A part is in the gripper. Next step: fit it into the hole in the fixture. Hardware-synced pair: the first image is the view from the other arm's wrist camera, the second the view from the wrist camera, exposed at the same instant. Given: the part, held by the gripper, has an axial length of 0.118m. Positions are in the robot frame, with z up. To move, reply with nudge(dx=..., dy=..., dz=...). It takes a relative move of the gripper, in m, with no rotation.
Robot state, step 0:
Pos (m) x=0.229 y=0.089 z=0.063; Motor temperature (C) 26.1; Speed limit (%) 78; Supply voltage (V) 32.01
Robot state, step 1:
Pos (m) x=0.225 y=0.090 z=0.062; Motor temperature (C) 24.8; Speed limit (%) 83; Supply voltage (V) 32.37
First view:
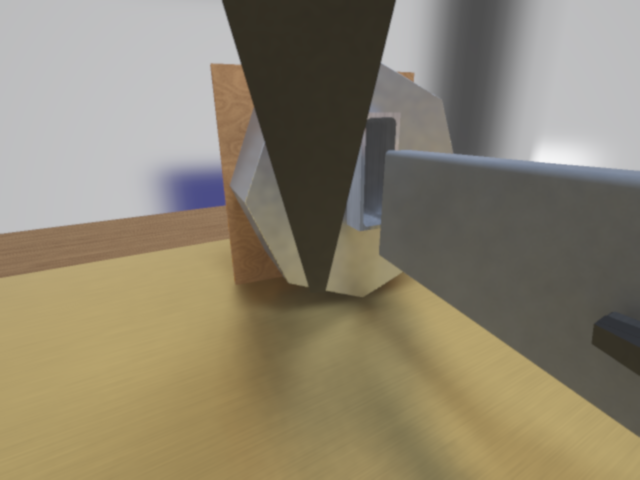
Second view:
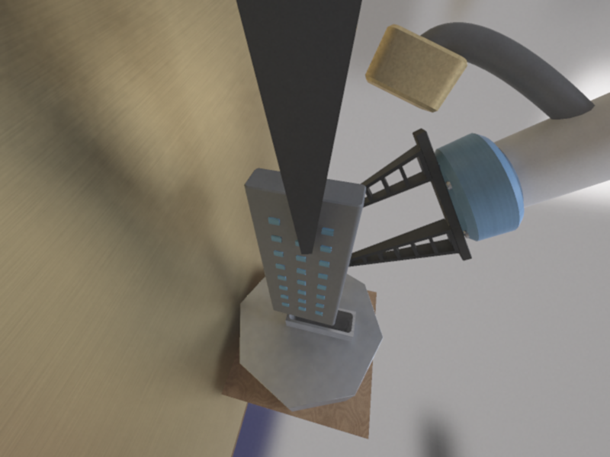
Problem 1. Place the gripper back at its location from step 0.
nudge(dx=0.004, dy=-0.001, dz=0.001)
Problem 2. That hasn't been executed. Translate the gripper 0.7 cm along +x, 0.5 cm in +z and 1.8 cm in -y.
nudge(dx=0.007, dy=-0.018, dz=0.005)
